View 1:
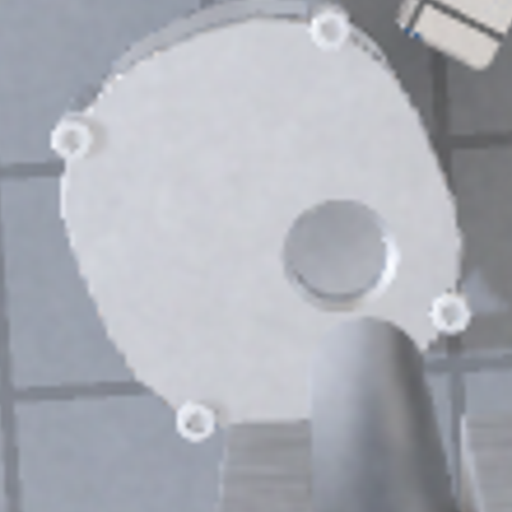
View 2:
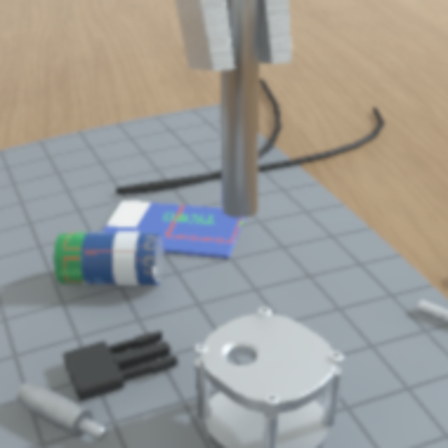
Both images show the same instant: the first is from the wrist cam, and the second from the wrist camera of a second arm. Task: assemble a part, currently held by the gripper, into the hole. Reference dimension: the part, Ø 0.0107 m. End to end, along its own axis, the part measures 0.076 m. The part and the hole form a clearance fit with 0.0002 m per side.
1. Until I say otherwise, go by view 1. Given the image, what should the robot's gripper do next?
It's lined up and straight, so push it straight in.
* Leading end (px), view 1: (366, 375)
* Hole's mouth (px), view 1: (339, 256)
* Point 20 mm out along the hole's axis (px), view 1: (347, 291)
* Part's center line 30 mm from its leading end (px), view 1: (379, 472)
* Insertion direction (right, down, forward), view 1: [-0.04, -0.07, 1.00]
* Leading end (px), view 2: (239, 210)
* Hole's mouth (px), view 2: (241, 353)
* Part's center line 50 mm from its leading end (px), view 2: (239, 52)
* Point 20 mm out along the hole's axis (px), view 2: (241, 308)
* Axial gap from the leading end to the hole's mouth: 57.6 mm
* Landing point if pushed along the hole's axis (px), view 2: (241, 353)
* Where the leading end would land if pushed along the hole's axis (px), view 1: (340, 256)
